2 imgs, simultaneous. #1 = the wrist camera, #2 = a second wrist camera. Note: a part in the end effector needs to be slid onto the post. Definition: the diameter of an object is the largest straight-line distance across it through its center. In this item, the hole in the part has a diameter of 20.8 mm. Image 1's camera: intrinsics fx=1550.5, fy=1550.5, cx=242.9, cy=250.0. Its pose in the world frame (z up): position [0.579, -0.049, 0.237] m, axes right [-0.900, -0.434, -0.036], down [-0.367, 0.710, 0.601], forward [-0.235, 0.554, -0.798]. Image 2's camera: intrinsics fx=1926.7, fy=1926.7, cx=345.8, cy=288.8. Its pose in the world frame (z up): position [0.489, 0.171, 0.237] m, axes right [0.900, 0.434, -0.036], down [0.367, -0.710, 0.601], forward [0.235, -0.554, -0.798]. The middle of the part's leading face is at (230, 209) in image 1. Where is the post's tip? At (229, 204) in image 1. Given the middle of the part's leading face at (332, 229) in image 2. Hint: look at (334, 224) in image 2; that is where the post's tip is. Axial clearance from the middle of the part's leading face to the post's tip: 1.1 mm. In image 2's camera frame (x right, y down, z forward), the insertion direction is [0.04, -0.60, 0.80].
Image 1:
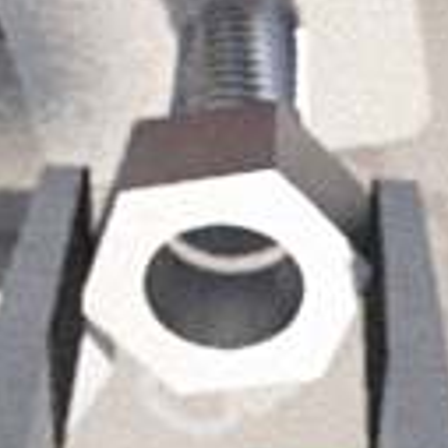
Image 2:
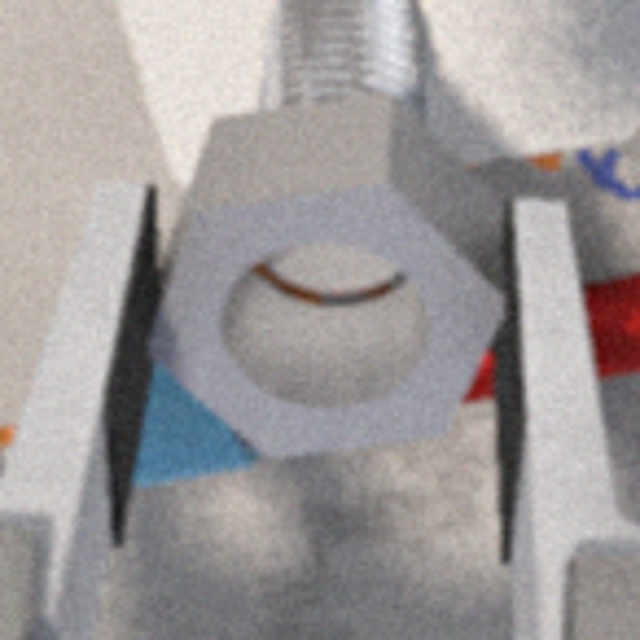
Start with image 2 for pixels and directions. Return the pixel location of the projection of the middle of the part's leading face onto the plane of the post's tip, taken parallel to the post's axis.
(332, 224)
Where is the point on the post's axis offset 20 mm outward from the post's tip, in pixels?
(325, 340)
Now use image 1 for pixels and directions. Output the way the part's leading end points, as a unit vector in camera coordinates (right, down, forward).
[0.04, -0.60, 0.80]
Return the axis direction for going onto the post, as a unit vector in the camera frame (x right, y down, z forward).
[0.04, -0.60, 0.80]
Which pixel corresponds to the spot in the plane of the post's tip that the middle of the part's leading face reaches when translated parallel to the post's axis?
(230, 204)
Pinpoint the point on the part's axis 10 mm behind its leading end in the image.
(226, 254)
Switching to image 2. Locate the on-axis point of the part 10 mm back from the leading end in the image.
(328, 286)
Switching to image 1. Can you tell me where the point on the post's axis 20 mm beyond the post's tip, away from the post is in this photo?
(222, 298)
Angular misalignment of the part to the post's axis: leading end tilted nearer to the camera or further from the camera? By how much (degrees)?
0.0°
